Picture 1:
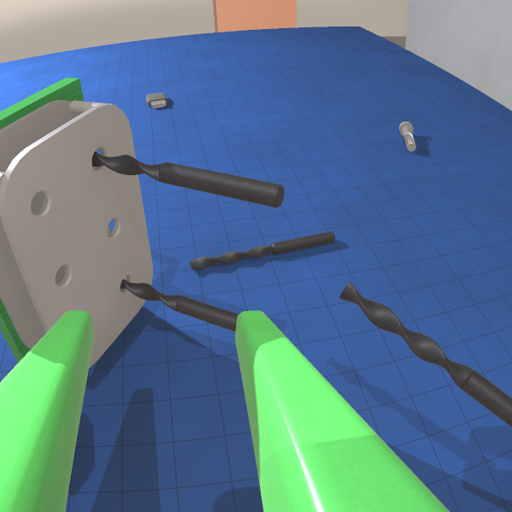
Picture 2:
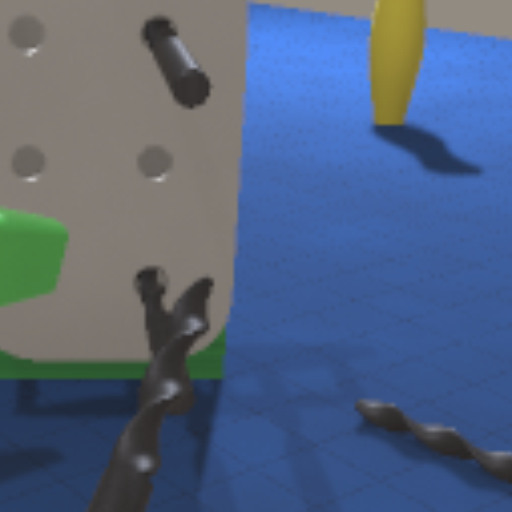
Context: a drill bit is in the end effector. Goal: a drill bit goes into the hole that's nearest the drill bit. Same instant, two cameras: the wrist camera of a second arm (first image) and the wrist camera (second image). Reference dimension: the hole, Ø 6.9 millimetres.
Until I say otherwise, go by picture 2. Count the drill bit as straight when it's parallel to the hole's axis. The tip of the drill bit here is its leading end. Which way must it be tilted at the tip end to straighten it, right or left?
left
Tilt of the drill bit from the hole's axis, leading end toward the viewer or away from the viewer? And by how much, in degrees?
toward, 4°
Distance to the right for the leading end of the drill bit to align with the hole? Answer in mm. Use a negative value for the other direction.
-0.6
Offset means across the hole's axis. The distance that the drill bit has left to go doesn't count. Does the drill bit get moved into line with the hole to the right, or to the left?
left
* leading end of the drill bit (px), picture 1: (344, 289)
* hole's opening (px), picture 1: (114, 228)
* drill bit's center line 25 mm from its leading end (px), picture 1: (412, 338)
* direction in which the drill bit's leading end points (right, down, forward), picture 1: [-0.66, -0.50, 0.55]
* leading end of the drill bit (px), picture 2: (201, 291)
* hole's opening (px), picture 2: (155, 163)
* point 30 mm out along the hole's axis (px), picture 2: (167, 201)
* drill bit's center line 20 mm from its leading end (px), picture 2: (173, 364)
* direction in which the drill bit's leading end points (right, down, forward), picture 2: [0.30, -0.51, 0.80]
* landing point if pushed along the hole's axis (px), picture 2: (156, 158)
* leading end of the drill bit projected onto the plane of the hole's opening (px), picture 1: (113, 225)
